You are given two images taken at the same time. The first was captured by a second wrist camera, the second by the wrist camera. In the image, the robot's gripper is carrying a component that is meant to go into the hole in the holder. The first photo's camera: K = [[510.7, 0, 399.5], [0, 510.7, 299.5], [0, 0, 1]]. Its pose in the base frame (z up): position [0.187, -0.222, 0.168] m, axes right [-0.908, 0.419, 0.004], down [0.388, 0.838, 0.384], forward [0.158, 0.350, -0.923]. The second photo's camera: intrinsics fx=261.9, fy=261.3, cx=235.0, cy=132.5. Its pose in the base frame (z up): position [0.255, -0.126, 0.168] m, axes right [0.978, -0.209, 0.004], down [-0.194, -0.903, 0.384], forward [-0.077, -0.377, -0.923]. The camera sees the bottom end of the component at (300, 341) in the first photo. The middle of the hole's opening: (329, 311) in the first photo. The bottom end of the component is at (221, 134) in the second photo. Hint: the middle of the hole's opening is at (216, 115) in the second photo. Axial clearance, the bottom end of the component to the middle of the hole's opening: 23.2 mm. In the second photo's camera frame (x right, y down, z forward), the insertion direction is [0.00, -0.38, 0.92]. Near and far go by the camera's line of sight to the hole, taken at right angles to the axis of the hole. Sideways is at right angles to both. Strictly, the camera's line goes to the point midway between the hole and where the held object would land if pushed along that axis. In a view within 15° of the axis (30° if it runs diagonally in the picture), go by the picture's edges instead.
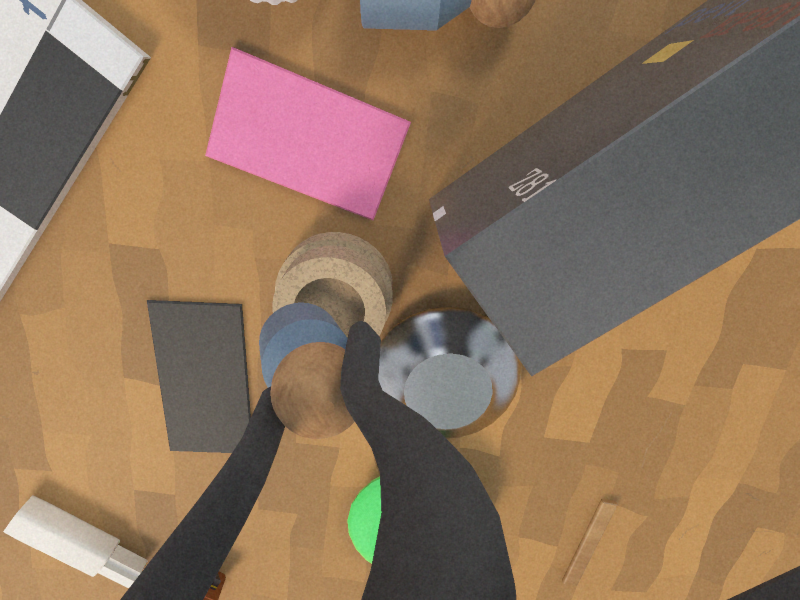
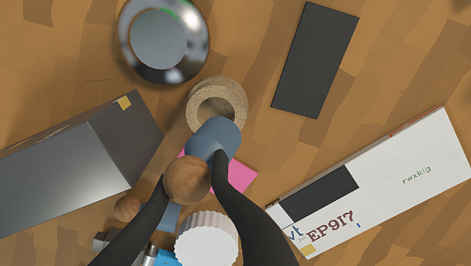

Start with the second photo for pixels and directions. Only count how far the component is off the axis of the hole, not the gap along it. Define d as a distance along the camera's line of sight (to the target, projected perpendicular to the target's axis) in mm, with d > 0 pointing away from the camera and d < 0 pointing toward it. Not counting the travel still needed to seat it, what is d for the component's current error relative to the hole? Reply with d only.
2
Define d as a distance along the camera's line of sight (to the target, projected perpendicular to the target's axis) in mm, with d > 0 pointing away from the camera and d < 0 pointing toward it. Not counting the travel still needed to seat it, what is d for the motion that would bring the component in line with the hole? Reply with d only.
-2
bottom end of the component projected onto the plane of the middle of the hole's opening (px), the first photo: (313, 306)
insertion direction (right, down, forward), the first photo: [0.00, -0.38, 0.92]
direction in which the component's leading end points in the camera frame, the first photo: [-0.29, -0.19, 0.94]
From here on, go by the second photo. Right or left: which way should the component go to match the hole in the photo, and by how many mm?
Left, 5 mm
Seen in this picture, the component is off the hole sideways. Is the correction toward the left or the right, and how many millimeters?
Toward the left, 5 mm
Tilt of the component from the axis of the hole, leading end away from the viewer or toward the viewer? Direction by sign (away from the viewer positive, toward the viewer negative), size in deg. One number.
-10
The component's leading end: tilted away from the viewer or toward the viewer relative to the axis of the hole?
toward
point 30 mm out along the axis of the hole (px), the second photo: (211, 135)
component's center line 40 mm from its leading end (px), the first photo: (321, 394)
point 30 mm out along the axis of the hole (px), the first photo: (314, 358)
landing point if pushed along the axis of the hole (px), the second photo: (223, 119)
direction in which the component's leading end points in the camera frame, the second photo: [0.32, -0.47, 0.82]
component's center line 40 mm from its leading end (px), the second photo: (184, 184)
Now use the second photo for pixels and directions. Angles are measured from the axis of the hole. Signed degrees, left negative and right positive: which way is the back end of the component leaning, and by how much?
-17°
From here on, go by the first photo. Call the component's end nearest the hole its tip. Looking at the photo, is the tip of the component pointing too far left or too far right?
It's pointing too far left.
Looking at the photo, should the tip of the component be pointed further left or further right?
It should be pointed further right.
